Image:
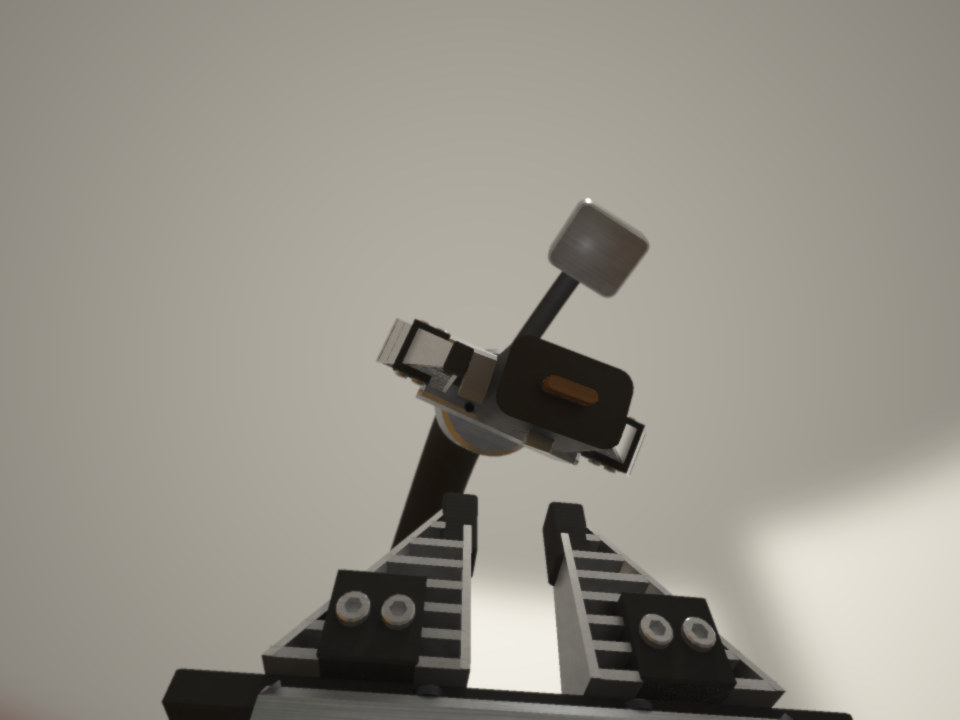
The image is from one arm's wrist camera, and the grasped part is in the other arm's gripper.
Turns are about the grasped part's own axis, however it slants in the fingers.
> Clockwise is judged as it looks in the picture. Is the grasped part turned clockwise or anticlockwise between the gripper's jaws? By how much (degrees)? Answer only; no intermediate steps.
Anticlockwise, 5°
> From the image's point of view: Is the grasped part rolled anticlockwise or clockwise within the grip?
Anticlockwise
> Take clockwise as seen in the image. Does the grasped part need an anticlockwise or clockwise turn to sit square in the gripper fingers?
Clockwise
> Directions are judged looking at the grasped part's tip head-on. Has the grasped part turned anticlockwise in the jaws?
Yes
